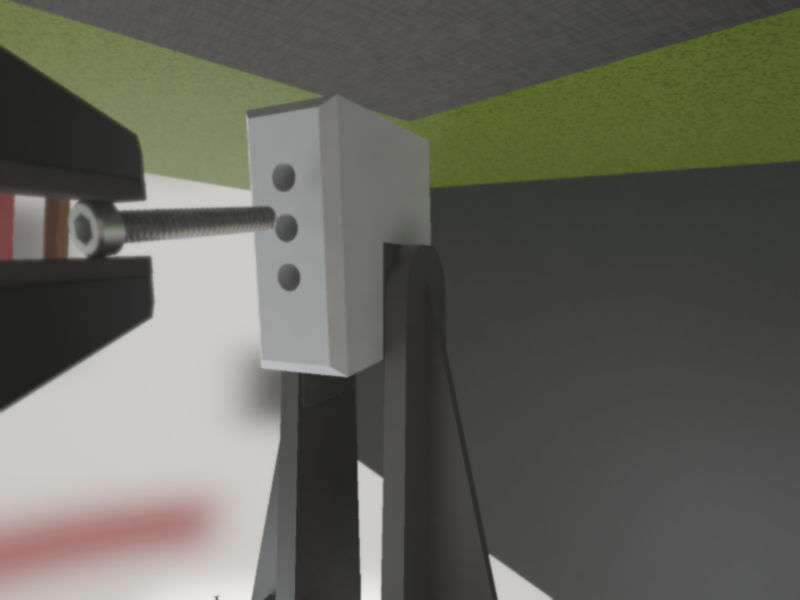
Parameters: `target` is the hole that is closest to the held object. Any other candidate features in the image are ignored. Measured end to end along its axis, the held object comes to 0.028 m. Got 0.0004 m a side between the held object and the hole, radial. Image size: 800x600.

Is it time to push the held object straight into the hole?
Not yet. Swing the held object's back end 5 deg toward the top of the picture and 3 deg nearer to the camera, pivoting on its tip. Shift the held object 1.4 mm toward the bottom of the picture and 1.0 mm further from the camera. Then slide it straight in.
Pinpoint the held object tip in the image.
(268, 218)
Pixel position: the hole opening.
(286, 227)
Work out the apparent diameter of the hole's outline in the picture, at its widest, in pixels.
29
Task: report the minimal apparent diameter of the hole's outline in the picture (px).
23
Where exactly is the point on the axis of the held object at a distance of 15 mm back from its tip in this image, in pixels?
(187, 223)
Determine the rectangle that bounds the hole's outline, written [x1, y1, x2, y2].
[274, 213, 298, 242]
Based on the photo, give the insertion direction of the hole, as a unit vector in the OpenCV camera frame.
[0.42, -0.11, 0.90]
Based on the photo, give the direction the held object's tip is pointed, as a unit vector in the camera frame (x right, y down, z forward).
[0.47, -0.19, 0.86]
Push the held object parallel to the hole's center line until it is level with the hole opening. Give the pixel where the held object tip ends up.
(291, 219)
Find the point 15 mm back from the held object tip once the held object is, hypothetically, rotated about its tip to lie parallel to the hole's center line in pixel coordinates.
(191, 213)
